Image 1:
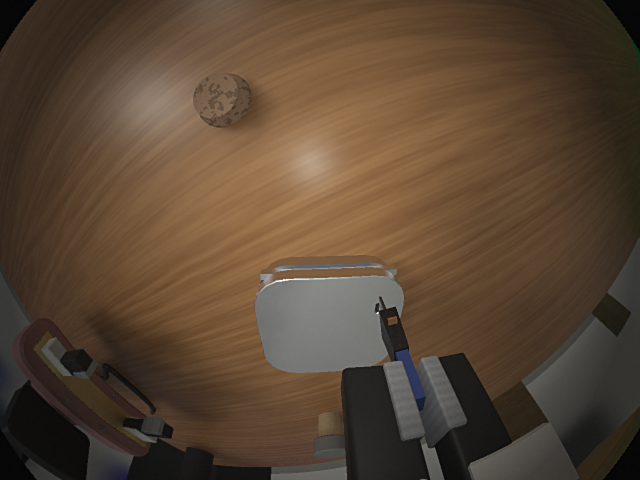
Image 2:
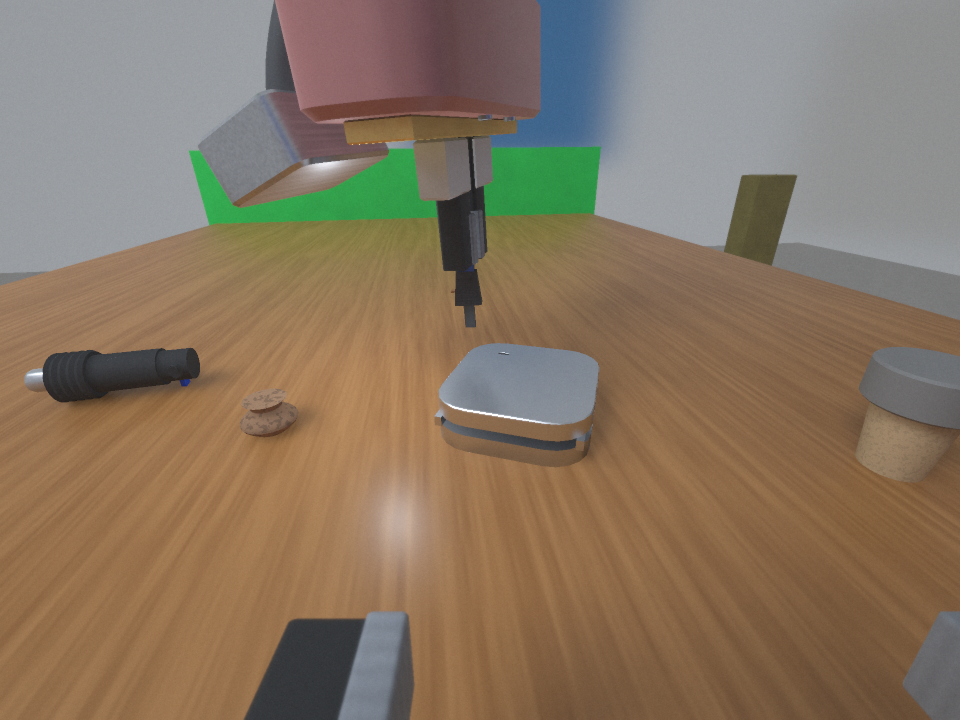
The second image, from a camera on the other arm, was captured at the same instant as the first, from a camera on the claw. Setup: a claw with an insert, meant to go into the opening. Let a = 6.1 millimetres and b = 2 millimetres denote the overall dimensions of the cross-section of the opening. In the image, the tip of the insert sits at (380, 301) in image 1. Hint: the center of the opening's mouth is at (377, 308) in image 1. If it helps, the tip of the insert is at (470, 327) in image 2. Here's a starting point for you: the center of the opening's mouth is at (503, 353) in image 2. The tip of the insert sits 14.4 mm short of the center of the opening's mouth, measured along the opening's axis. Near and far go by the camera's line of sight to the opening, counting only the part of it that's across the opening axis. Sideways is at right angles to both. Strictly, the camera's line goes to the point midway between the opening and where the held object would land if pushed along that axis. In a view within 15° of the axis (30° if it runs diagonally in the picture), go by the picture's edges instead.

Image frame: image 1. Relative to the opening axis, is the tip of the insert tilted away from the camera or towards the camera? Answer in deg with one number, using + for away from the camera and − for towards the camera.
3
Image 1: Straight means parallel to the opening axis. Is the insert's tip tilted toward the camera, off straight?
No.
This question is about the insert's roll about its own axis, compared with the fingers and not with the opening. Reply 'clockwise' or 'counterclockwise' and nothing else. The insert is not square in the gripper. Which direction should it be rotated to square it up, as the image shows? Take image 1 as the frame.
clockwise
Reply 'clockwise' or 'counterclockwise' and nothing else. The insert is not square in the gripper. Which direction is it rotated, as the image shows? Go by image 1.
counterclockwise
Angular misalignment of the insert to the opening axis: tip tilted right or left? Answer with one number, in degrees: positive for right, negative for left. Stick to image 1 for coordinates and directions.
2
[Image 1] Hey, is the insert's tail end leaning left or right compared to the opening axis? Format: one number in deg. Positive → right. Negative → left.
-2
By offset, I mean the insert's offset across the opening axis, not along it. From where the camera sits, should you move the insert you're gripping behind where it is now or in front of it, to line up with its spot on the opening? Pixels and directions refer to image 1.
Behind
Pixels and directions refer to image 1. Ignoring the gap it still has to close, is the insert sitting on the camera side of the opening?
Yes
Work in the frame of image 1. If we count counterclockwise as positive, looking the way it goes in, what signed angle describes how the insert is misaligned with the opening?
13°
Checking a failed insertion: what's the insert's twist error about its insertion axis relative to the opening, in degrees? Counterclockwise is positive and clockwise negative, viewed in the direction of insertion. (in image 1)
13°
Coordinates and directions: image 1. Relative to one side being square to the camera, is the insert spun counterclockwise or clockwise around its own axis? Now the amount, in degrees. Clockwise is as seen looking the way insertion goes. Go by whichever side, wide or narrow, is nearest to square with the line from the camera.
Can't tell exactly from this view: probably between 22° clockwise and 6° counterclockwise. I'd look again from closer, or from another side.
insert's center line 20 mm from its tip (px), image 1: (394, 339)
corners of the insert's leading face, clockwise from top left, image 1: (378, 296), (381, 295), (382, 306), (379, 307)
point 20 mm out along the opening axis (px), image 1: (390, 339)
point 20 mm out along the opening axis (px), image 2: (504, 315)
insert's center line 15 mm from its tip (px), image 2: (468, 297)
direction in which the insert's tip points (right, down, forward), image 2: [0.07, 0.88, 0.47]
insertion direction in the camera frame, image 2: [0.01, 0.90, 0.43]
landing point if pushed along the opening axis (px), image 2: (471, 353)
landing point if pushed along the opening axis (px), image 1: (370, 281)
